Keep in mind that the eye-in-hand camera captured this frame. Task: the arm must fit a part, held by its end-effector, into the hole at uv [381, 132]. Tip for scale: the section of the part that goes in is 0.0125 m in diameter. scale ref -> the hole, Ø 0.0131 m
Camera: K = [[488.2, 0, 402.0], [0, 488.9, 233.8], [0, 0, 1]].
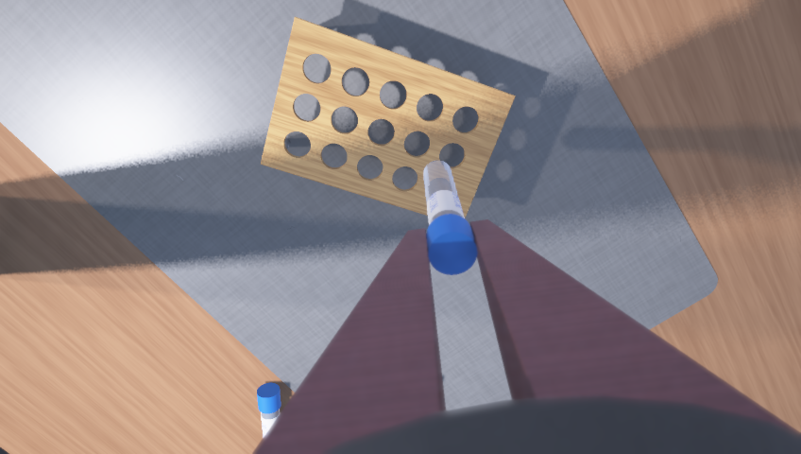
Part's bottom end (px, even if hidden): [437, 173]
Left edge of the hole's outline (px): [367, 132]
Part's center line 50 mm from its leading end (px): [446, 220]
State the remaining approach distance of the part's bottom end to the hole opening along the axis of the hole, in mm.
Hard to tell when looking along the axis: about 19 to 44 mm. A look from the side would settle it.
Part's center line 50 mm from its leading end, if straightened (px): [451, 212]
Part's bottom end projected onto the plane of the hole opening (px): [431, 157]
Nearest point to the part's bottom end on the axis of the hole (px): [381, 145]
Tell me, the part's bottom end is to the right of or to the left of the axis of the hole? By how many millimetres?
Right, 24.7 mm
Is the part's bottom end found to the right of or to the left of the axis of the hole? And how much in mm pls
Right, 24.7 mm
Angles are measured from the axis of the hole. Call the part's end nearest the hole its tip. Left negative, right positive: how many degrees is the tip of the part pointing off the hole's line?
2°
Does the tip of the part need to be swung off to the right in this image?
No.
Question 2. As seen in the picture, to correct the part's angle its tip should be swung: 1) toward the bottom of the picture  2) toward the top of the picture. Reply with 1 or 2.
1
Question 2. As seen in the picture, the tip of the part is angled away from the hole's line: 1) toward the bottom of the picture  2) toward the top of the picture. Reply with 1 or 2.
2
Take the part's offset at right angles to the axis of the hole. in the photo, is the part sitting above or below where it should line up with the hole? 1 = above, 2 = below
2
